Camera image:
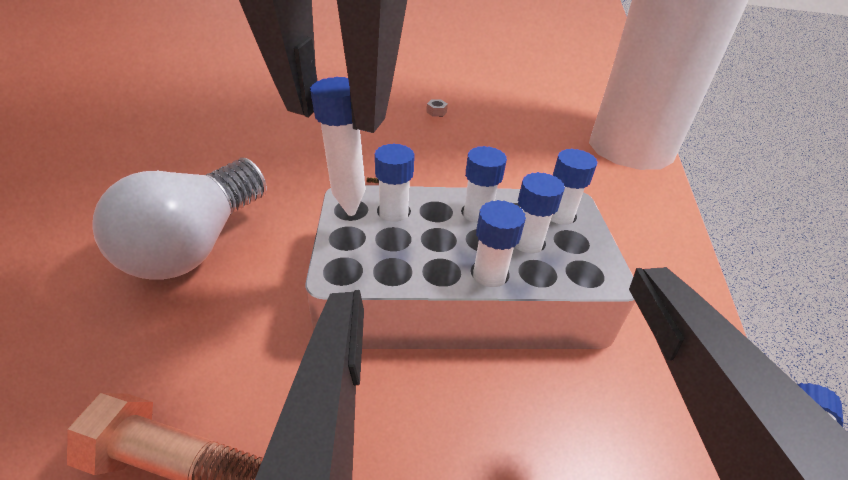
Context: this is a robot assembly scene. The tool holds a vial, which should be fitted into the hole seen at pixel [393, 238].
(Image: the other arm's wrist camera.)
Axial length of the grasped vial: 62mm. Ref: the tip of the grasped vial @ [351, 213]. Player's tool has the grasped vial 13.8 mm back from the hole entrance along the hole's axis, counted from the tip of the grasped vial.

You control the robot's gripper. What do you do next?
Tilt the vial's back end 3° to the right, pivoting on its leading end. Move the vial 19.6 mm to the right and 3.5 mm nearer to the camera. Then slide it straight in.
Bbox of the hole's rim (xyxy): [375, 227, 411, 251]
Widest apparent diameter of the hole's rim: 36 px
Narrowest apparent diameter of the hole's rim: 24 px
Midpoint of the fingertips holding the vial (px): [336, 117]
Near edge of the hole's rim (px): [394, 251]
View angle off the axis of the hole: 48°
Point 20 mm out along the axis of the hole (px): [393, 206]
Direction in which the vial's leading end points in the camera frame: [-0.01, 0.74, 0.68]
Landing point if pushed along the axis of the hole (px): [352, 235]
